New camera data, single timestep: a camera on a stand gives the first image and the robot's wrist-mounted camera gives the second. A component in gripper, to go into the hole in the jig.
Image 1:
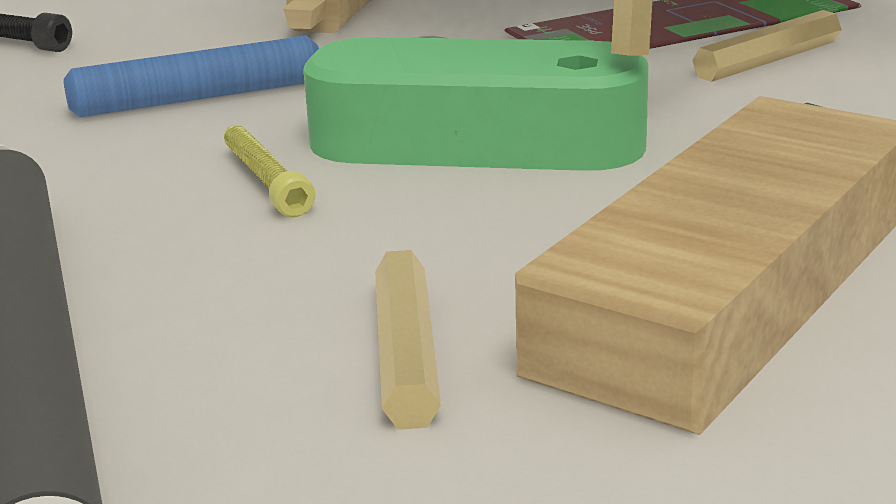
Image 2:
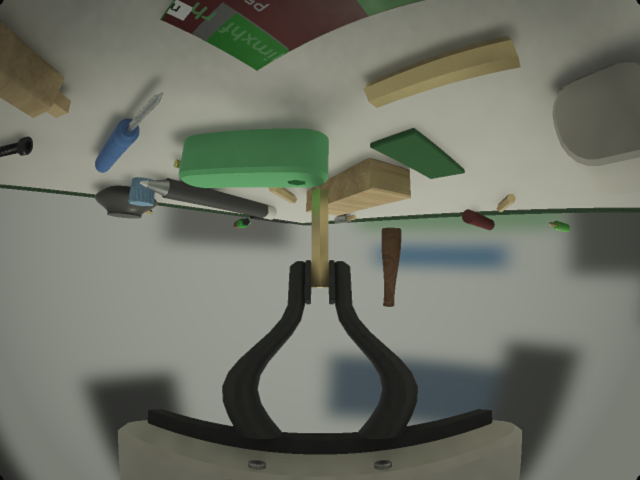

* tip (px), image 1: (630, 52)
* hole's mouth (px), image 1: (577, 62)
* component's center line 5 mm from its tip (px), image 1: (631, 26)
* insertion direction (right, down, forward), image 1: [0.04, 0.90, 0.44]
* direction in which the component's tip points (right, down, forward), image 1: [-0.03, 0.96, 0.26]
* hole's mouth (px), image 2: (296, 182)
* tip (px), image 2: (320, 191)
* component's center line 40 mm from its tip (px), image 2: (320, 283)
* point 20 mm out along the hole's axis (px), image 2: (294, 228)
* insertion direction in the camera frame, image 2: [0.03, -1.00, 0.05]
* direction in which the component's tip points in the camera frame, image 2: [0.00, -0.97, 0.25]
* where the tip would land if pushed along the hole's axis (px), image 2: (320, 185)
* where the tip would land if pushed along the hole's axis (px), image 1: (629, 68)
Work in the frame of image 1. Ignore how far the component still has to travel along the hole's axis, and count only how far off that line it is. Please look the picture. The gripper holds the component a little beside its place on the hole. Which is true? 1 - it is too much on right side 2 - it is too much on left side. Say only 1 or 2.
1
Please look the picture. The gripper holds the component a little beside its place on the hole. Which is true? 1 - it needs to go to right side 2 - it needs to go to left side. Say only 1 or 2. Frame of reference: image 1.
2
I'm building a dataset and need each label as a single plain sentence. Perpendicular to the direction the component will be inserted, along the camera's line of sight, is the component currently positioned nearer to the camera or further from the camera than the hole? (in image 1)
It is positioned nearer to the camera.
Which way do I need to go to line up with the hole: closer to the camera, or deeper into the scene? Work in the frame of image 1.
Deeper into the scene.
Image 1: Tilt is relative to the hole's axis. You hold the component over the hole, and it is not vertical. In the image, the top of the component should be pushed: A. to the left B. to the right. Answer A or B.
A
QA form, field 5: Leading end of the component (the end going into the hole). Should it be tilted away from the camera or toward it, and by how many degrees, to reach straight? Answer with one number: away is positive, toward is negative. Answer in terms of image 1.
11°
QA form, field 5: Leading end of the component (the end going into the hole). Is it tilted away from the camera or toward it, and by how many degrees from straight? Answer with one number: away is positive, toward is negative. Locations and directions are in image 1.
-11°
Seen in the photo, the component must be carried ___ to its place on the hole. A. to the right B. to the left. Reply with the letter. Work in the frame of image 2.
B
